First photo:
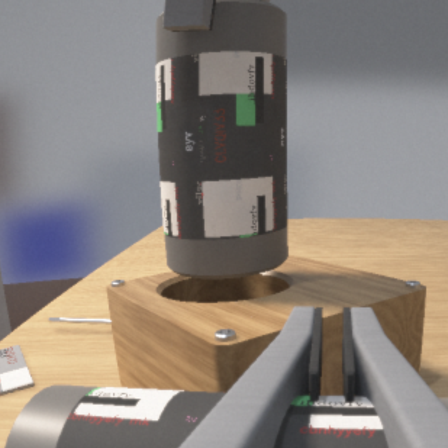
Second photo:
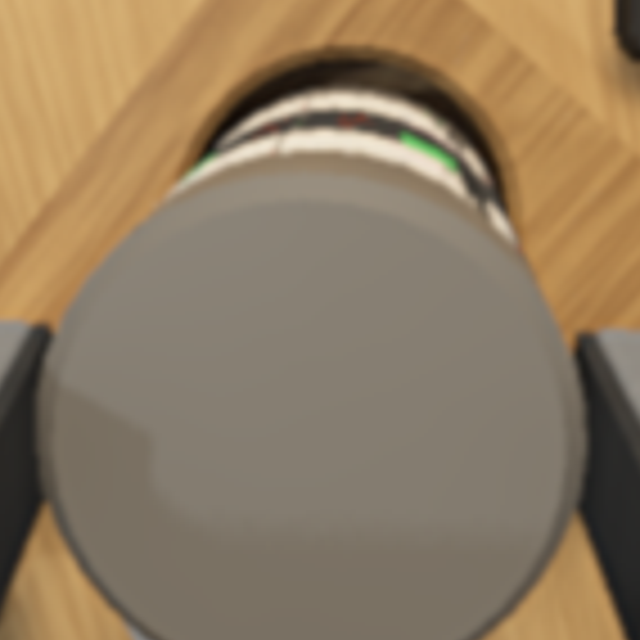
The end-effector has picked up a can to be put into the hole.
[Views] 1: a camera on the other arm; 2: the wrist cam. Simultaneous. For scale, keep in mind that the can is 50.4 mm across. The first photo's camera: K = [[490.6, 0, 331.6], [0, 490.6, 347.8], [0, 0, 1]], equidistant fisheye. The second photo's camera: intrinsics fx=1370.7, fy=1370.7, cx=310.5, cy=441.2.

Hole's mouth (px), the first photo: (224, 283)
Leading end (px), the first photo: (227, 262)
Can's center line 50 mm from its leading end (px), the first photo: (222, 141)
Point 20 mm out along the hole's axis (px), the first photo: (222, 236)
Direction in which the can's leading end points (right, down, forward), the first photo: [-0.01, 0.91, 0.42]
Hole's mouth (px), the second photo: (346, 226)
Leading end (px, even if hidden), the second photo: (345, 248)
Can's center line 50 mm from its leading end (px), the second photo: (331, 321)
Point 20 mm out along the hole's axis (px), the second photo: (349, 248)
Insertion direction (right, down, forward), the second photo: [0.00, -0.32, 0.95]
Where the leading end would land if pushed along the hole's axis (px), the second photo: (343, 238)
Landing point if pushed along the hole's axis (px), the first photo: (228, 283)
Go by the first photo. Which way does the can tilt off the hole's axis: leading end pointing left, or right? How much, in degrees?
Right, 1°
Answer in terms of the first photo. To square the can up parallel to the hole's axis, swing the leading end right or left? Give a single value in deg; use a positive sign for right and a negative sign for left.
-1
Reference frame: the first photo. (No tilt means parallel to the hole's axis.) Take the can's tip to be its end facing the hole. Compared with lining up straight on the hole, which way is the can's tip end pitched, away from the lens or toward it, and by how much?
Away from the lens, 3°
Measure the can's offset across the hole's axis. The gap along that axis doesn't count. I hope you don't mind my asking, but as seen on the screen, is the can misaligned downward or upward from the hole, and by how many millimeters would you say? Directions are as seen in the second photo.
Downward, 1.9 mm
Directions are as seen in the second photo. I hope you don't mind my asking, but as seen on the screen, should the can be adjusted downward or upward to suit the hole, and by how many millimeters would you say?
Upward, 1.9 mm
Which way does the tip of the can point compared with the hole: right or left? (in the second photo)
Right
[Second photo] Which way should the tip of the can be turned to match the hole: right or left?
Left
